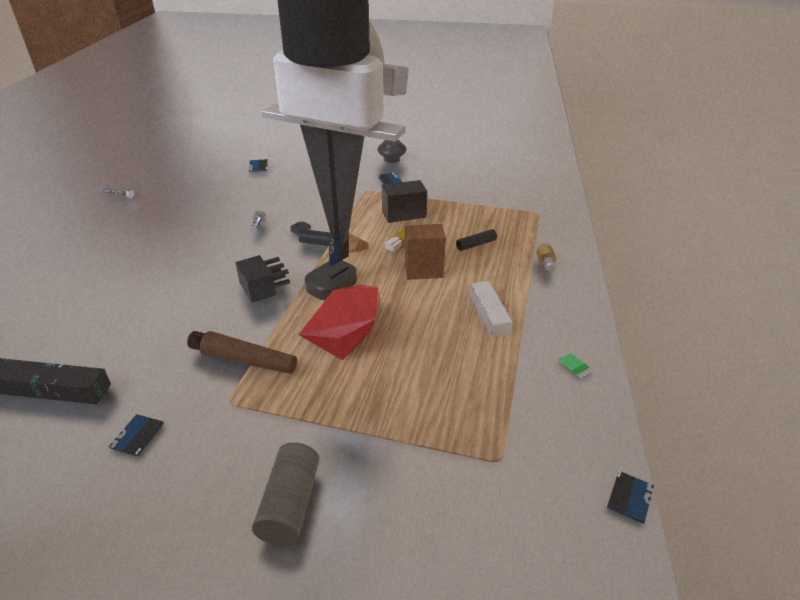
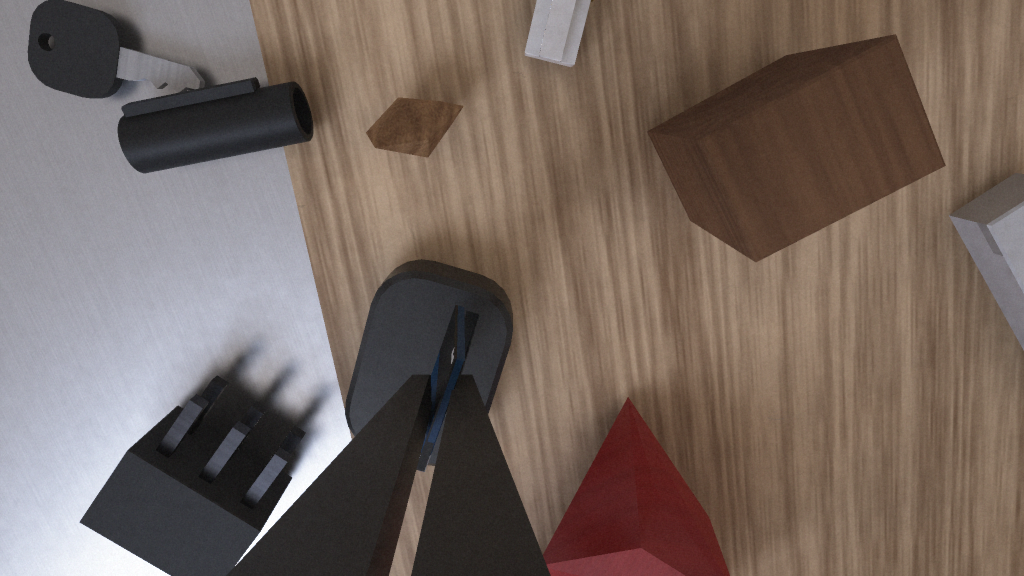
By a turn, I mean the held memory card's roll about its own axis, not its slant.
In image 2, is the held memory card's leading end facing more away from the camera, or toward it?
Away
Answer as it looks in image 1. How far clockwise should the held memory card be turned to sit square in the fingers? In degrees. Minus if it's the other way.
-20
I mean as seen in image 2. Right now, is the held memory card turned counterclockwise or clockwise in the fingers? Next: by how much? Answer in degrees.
Clockwise, 20°
